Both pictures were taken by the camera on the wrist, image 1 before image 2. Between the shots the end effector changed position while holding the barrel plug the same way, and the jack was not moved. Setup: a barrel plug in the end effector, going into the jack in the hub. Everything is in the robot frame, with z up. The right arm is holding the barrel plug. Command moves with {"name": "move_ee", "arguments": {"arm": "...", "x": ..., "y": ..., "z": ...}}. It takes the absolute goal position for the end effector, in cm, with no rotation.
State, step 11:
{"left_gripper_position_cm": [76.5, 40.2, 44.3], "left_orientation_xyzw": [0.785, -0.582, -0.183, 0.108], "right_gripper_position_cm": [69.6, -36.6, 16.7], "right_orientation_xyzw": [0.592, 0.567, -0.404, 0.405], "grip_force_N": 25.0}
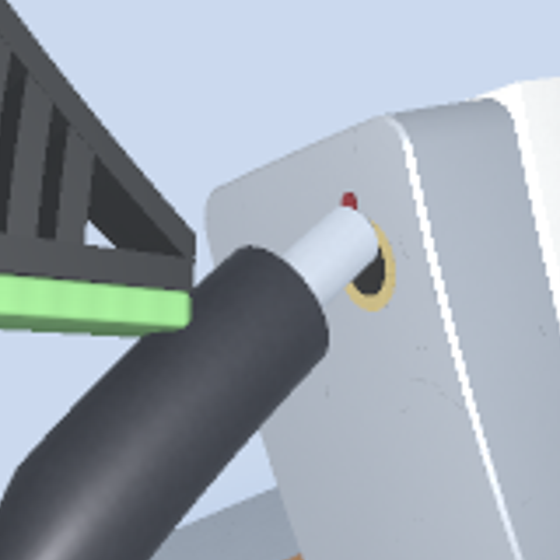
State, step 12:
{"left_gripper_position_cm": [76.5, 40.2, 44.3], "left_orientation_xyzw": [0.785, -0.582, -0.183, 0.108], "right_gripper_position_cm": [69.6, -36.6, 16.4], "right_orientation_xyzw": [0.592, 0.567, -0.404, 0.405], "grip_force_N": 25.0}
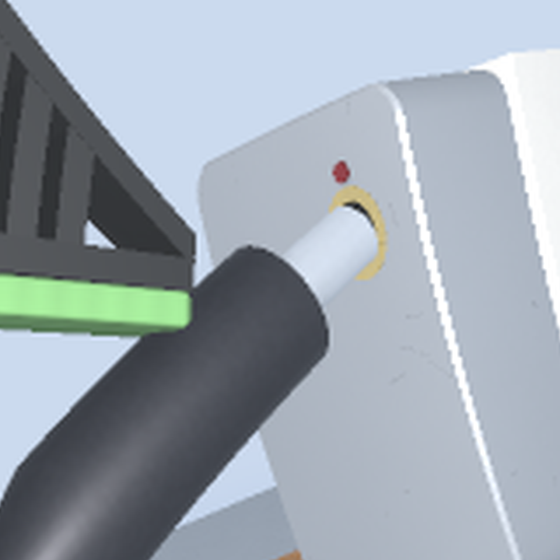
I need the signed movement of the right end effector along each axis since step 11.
[0.0, 0.0, -0.3]
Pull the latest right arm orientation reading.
[0.592, 0.567, -0.404, 0.405]
